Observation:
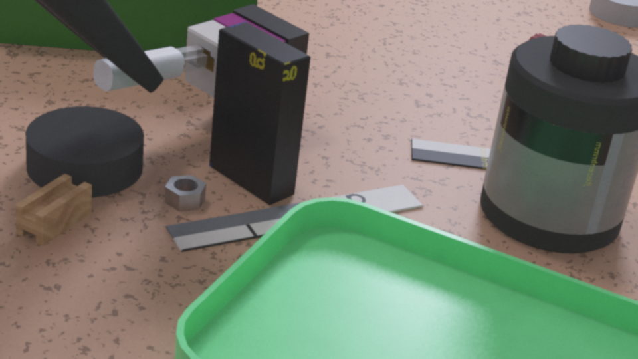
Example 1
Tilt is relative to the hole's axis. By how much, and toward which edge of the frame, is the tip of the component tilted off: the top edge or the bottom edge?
5° toward the bottom edge

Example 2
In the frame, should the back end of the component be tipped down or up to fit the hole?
down

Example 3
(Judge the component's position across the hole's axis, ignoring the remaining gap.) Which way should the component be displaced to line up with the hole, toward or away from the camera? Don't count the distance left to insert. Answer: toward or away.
toward

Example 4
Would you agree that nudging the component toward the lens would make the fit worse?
No

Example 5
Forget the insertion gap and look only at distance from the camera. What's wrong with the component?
Too far from the camera.

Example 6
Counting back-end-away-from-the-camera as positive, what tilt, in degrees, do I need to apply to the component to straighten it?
3 degrees

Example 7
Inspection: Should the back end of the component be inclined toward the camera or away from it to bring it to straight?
The back end should be inclined 3° away from the camera.

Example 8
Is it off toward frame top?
Yes

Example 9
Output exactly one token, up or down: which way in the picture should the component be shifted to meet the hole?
down
